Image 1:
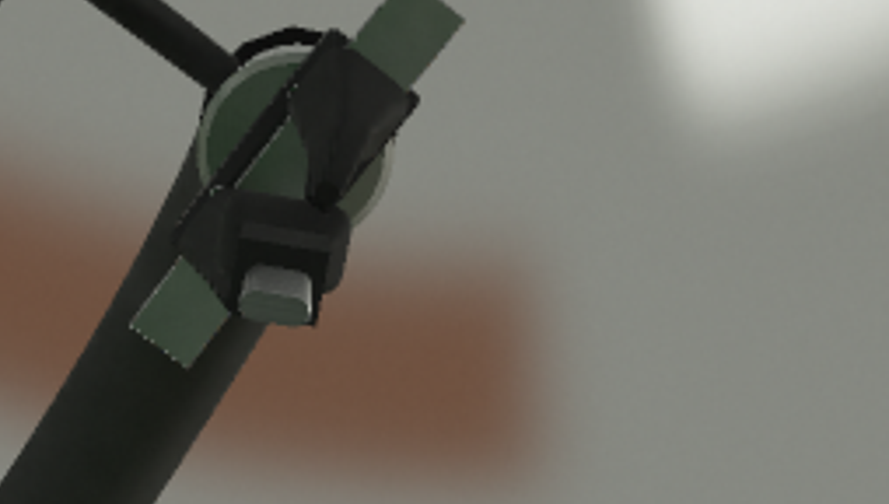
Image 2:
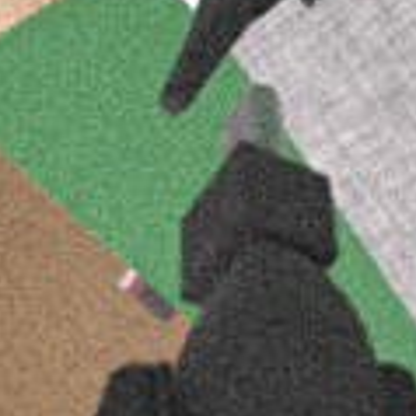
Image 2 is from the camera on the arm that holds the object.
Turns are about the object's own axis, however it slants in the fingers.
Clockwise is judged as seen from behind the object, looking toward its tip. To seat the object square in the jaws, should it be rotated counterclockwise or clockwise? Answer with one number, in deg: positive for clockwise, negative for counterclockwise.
-28
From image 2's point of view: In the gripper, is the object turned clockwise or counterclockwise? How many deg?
Clockwise, 28°
